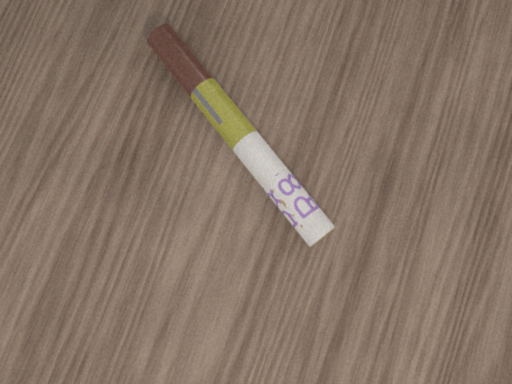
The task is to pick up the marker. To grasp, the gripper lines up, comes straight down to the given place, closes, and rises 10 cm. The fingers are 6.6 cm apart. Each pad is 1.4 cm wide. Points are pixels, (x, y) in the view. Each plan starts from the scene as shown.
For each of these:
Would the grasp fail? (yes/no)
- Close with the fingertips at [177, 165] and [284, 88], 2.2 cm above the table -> yes
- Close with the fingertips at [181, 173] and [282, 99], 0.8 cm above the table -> no
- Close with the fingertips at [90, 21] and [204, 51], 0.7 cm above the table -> yes
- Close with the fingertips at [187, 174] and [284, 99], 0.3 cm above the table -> no
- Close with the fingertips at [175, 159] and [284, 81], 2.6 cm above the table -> yes
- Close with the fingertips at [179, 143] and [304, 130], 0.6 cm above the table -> no
